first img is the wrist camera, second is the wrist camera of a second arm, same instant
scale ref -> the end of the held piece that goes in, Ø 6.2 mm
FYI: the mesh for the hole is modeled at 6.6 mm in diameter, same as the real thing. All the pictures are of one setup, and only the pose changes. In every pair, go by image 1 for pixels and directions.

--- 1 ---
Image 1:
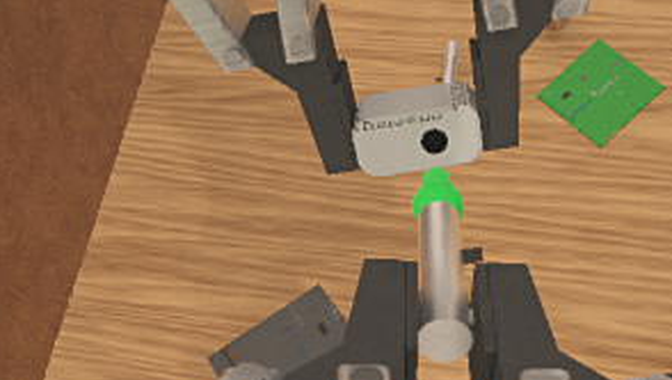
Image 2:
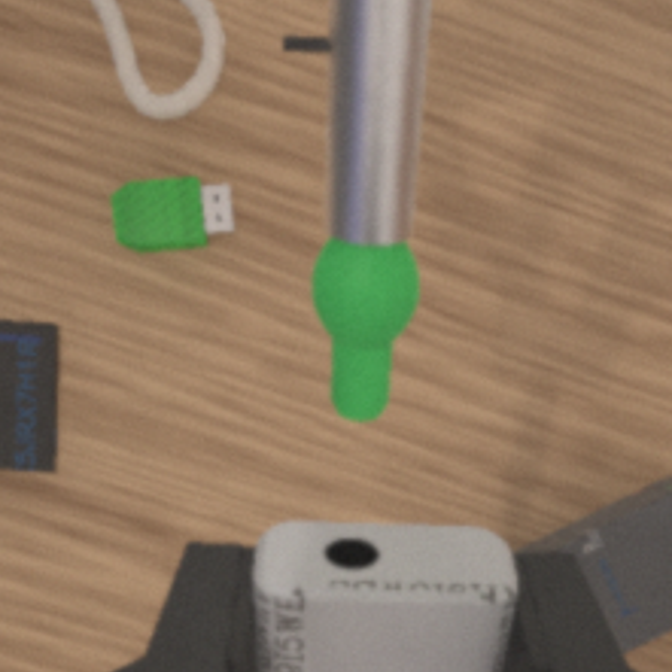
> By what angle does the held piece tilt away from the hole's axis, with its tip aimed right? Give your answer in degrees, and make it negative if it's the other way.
0
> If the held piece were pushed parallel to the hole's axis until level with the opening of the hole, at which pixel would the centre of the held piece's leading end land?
[434, 141]
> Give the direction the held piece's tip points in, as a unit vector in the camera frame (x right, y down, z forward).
[-0.02, -0.63, 0.77]

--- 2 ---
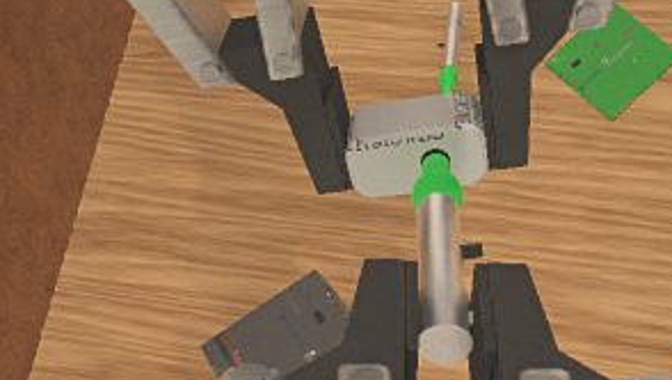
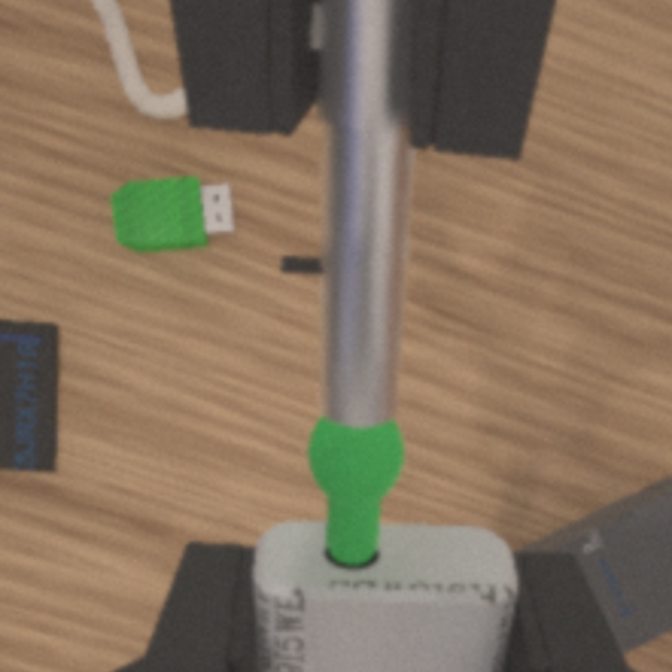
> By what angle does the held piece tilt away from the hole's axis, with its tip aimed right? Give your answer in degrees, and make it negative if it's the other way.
0
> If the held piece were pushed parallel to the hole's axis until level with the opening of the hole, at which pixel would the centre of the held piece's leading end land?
[435, 162]
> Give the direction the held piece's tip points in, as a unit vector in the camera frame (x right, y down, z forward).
[-0.02, -0.69, 0.72]
